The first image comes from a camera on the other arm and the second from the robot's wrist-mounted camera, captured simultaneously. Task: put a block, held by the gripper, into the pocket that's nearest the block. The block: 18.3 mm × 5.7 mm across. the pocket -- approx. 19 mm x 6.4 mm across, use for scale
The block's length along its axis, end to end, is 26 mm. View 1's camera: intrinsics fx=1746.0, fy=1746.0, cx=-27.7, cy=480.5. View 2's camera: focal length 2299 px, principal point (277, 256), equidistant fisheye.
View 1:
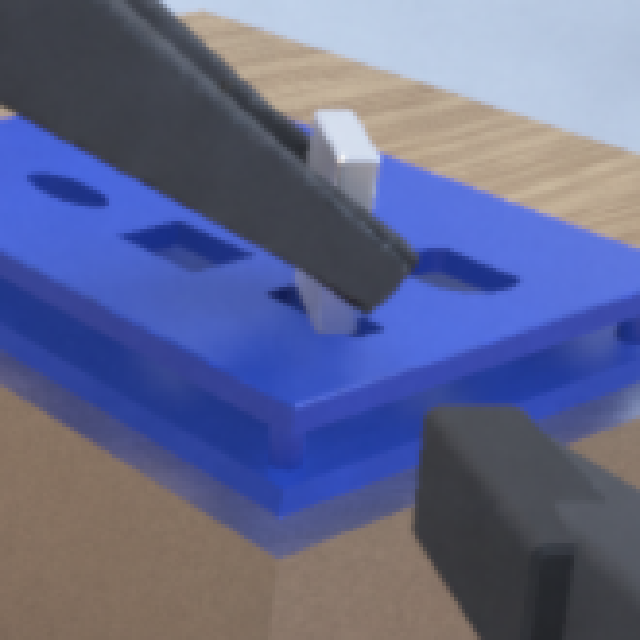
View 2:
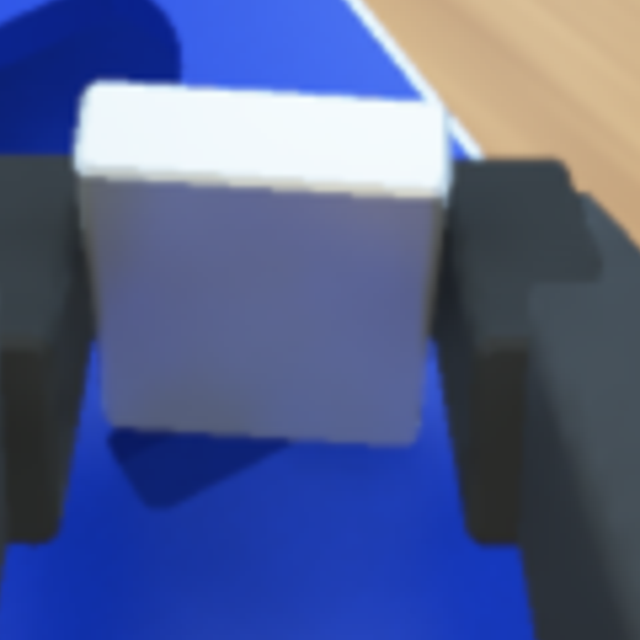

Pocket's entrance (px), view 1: (323, 310)
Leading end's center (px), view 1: (323, 306)
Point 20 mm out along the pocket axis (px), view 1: (341, 176)
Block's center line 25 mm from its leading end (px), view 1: (345, 139)
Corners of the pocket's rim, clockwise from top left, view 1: (261, 293), (292, 284), (388, 328), (356, 339)
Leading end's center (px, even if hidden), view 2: (263, 397)
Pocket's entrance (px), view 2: (267, 402)
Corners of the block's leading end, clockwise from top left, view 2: (119, 351), (414, 371), (410, 443), (110, 423)
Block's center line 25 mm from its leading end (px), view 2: (264, 145)
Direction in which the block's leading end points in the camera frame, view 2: [-0.01, 0.55, 0.84]
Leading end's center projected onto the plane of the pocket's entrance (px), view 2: (263, 402)
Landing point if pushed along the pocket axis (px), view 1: (323, 310)
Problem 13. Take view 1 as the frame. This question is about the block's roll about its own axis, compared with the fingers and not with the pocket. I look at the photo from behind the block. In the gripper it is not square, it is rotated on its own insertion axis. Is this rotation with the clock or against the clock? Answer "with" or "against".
with
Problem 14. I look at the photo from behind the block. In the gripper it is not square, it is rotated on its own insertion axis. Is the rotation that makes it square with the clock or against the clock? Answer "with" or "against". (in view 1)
against
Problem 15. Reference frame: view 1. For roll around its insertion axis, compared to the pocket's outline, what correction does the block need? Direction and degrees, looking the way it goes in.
Counterclockwise 34.2°
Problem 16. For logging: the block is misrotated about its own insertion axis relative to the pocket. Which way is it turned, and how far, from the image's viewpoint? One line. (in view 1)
clockwise 34.2 degrees
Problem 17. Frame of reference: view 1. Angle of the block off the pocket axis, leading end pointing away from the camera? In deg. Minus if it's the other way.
2.8
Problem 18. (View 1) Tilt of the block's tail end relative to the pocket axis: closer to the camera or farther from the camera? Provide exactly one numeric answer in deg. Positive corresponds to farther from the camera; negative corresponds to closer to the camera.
-2.8
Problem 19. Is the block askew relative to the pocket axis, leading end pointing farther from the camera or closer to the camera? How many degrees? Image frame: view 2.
Farther, 1.2°
